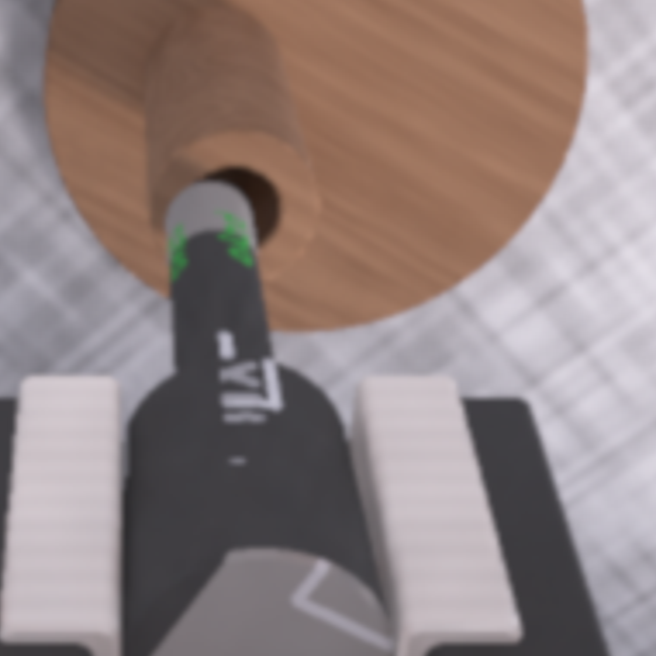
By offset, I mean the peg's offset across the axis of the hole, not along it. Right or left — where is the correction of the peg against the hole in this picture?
Right
